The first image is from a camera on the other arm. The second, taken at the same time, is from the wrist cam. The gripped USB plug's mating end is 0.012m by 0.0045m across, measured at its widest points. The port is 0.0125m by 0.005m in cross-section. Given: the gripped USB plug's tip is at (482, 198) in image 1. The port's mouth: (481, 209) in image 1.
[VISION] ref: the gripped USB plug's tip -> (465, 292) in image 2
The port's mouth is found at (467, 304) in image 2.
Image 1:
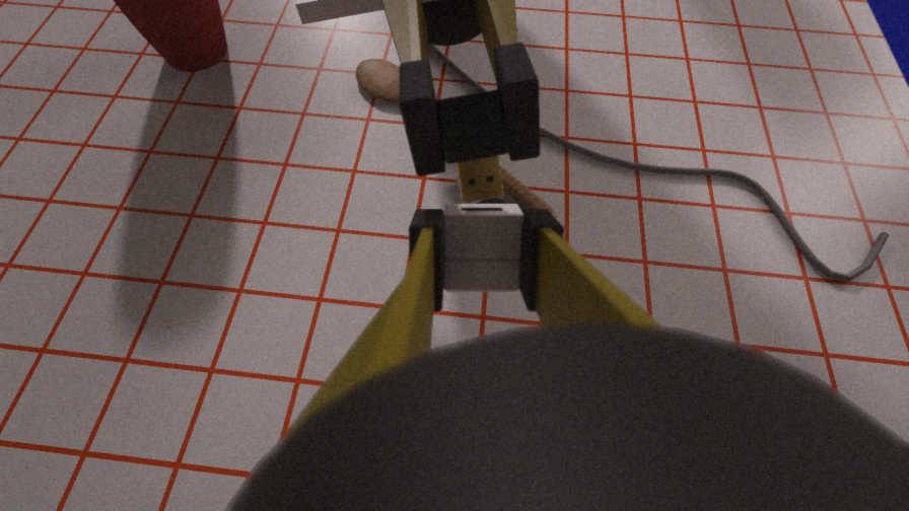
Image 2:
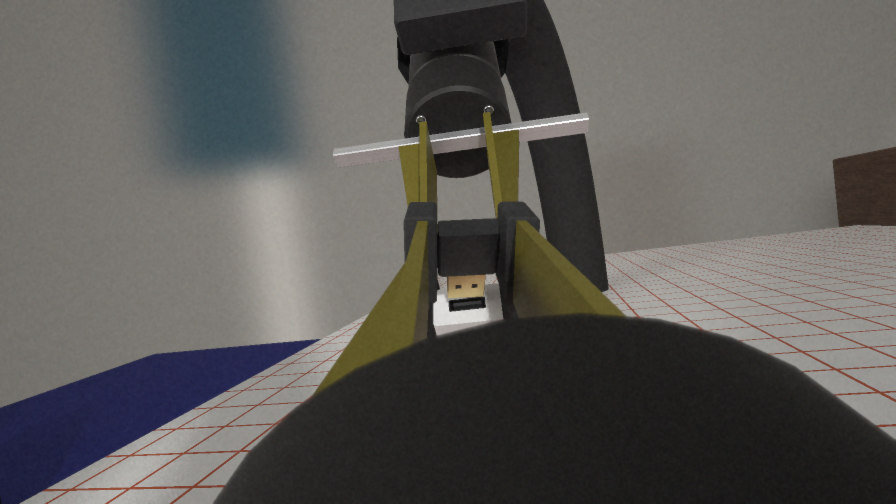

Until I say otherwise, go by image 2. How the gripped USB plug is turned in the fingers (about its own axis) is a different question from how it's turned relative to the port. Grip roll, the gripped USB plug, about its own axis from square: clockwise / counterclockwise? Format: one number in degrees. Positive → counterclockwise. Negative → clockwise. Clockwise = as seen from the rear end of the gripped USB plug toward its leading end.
4

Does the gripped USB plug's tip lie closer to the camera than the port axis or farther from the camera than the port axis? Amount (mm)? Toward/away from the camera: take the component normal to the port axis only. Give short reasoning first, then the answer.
Image 2: leading end at (465, 292), port at (467, 304)
Image 1: leading end at (482, 198), port at (481, 209)
Let g be the gap along the axis, d the offset away from image 2's camera, and s the offset to the right in image 2
s ≈ 0.1 mm
In image 2 it looks 3.9 mm out along the axis: 0.63 g + 0.78 d = 3.9
In image 1 it looks 3.2 mm out along the axis: 0.97 g - 0.22 d - 0.04 s = 3.2
Solving: g = 3.8 mm, d = 2.0 mm
Final answer: Farther, 2.0 mm
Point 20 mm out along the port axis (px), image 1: (483, 141)
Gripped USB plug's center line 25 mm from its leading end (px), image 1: (470, 110)
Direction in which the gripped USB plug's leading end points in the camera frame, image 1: [0.16, 0.93, 0.32]
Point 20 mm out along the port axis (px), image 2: (459, 264)
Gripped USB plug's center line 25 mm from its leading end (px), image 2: (468, 237)
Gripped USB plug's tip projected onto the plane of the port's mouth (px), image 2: (466, 299)
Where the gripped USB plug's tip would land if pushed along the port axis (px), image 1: (482, 210)

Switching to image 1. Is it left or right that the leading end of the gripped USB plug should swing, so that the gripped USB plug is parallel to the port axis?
Left

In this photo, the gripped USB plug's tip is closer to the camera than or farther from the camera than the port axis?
Closer

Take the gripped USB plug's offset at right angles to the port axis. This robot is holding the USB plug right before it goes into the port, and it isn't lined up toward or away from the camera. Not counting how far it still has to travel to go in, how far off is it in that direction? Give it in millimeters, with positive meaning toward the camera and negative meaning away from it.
+1.9 mm
